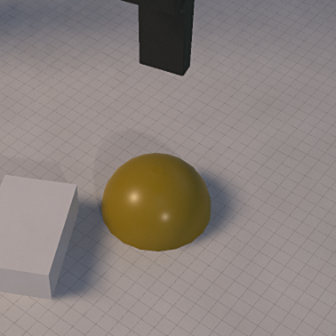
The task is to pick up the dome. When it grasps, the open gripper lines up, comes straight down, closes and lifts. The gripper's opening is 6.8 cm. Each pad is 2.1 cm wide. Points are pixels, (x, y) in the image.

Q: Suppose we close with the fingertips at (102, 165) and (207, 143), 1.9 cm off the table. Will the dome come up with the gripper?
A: No.
